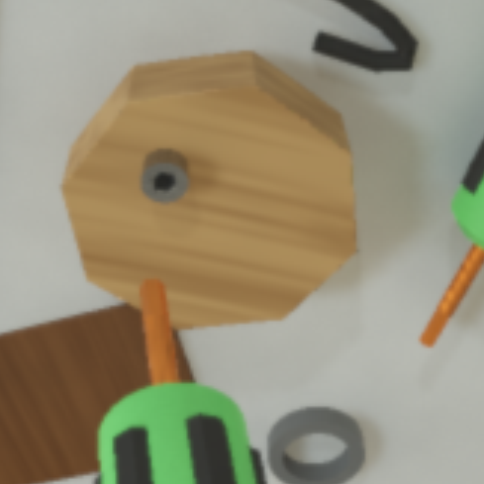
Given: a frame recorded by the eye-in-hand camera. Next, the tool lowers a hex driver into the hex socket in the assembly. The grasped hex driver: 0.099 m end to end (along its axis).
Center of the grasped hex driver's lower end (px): (151, 286)
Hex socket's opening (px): (164, 183)
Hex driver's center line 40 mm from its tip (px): (176, 459)
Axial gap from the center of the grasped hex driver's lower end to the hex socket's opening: 0.0279 m
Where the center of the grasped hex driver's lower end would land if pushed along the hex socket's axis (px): (157, 203)
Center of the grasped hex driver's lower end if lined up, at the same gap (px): (158, 264)
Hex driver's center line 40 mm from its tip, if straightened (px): (140, 454)
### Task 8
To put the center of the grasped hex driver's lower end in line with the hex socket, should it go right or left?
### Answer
Right
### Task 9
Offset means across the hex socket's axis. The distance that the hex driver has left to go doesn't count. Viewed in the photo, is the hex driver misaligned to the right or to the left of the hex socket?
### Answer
Left
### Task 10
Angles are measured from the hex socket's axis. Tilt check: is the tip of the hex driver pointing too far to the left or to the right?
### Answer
left
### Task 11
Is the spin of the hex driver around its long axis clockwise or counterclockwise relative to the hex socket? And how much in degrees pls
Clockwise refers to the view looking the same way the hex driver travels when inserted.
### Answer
Hard to tell from this view: somewhere between 5° clockwise and 31° counterclockwise. I'd look again from closer, or from another side.
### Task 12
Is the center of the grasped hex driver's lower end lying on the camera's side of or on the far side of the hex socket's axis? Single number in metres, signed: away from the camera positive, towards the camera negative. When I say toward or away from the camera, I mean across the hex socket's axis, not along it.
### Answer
0.0046
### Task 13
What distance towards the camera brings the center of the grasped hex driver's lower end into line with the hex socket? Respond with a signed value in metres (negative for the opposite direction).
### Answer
0.0046
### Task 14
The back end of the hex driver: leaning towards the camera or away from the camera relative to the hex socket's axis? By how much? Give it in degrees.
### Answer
Away, 1°
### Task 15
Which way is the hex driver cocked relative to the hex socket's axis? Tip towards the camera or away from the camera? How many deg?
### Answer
Towards, 1°
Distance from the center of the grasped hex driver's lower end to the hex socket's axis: 0.0047 m
